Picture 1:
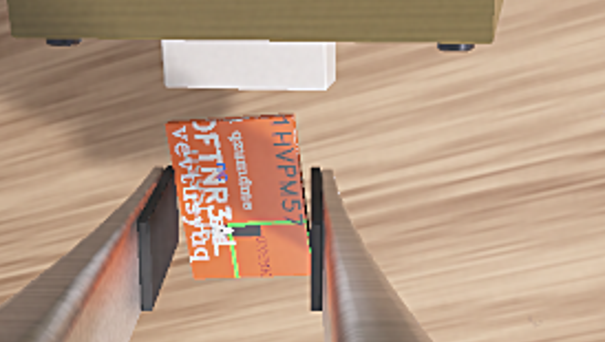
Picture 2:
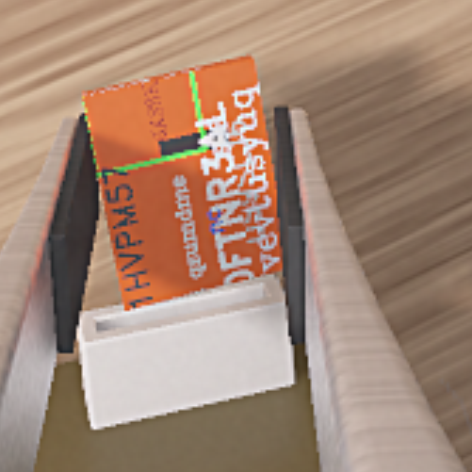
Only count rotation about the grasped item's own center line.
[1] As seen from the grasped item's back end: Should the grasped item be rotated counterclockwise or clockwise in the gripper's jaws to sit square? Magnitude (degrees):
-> 11° clockwise
